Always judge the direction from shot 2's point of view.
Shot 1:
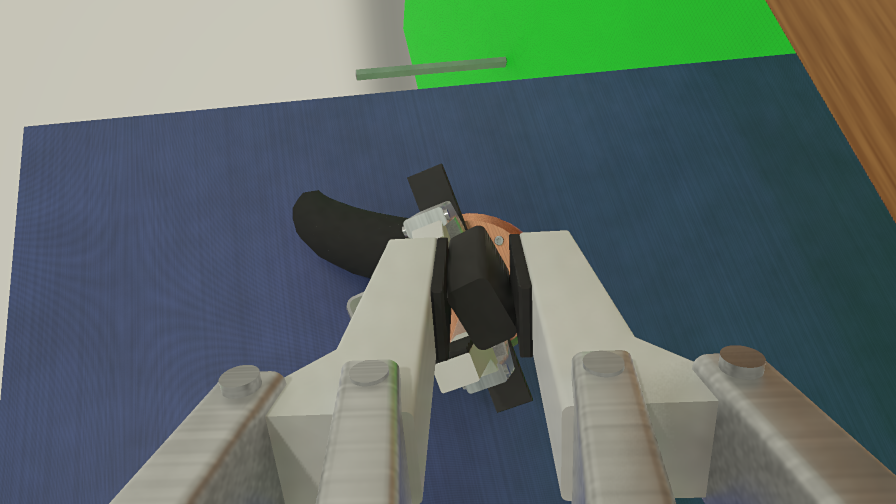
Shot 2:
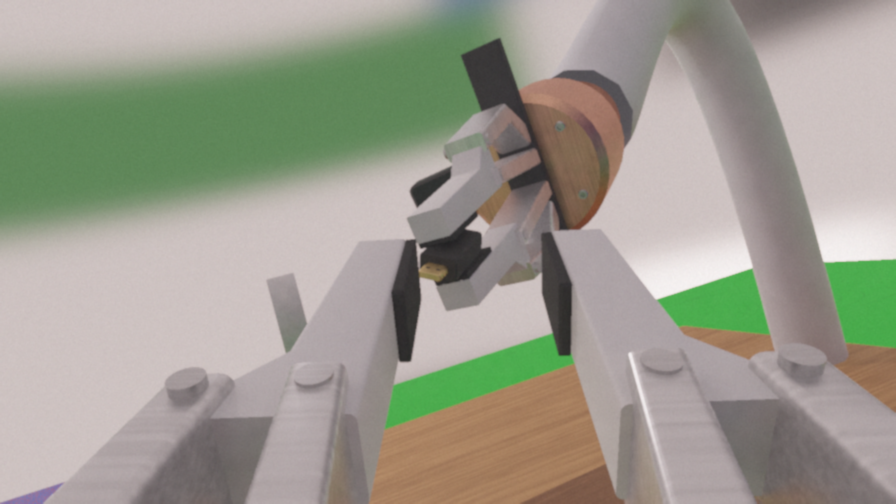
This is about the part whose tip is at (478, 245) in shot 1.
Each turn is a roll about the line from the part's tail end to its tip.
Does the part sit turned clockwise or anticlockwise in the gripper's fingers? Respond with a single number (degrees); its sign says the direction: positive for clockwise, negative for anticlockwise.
+25
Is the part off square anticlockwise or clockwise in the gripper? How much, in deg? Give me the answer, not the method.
Clockwise, 25°
